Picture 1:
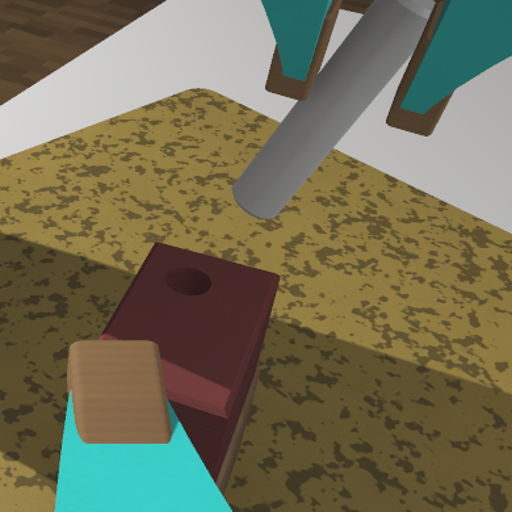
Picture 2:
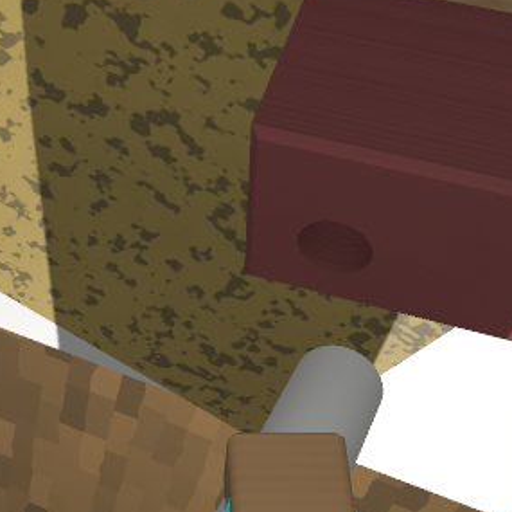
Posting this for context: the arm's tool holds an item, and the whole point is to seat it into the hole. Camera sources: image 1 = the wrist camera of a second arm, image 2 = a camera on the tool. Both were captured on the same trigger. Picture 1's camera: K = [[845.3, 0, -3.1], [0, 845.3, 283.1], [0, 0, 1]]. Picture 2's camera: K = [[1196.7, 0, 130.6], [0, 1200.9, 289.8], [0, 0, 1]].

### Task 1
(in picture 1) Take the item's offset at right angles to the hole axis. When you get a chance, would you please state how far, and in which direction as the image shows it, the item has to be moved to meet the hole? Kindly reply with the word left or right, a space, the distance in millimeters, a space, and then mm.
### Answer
left 11.1 mm
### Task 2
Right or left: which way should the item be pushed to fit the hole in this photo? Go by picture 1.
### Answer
It should be pushed to the left.
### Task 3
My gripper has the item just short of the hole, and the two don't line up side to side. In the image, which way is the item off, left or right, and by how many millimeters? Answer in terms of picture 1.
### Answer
Right, 11.1 mm
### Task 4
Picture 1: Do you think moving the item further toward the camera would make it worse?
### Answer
Yes
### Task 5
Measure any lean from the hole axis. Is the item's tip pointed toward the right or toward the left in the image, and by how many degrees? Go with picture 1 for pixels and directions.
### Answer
Toward the left, 22.9°
